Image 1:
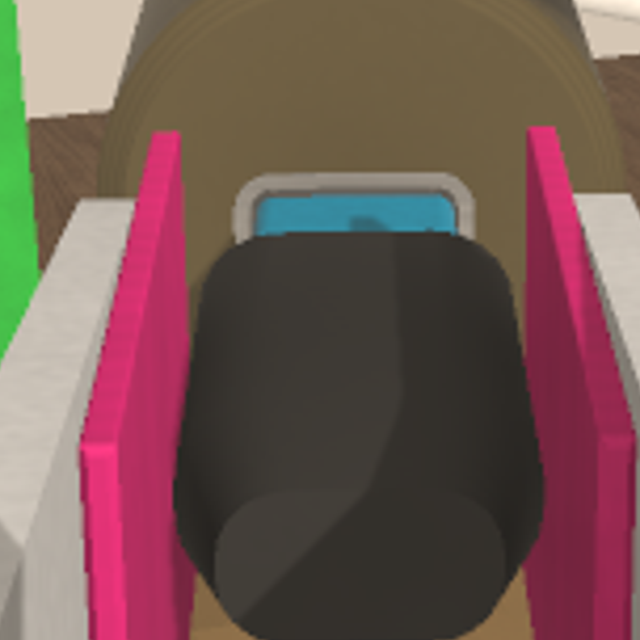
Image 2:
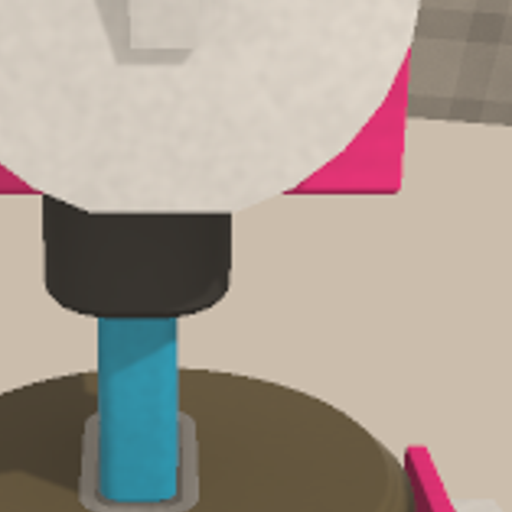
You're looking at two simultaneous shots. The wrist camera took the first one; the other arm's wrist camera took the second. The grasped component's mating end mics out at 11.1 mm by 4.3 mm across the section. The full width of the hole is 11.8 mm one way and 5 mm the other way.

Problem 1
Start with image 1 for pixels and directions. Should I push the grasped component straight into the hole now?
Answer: Yes. It's lined up and straight, so push it straight in.
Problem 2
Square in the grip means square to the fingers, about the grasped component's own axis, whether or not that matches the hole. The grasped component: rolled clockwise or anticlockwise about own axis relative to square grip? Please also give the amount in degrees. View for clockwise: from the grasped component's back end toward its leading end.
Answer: 0°
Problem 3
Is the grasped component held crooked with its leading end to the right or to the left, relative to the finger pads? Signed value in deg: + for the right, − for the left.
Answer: 0
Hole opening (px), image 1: (354, 228)
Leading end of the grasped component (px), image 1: (355, 230)
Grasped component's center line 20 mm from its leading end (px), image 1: (357, 383)
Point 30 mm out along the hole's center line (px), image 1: (357, 478)
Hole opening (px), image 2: (139, 459)
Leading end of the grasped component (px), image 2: (138, 457)
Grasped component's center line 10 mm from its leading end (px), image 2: (138, 299)
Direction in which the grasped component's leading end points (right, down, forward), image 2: [0.00, 0.89, 0.46]
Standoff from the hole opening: 0.2 mm
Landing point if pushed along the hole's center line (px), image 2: (138, 460)
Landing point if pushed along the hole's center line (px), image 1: (355, 229)
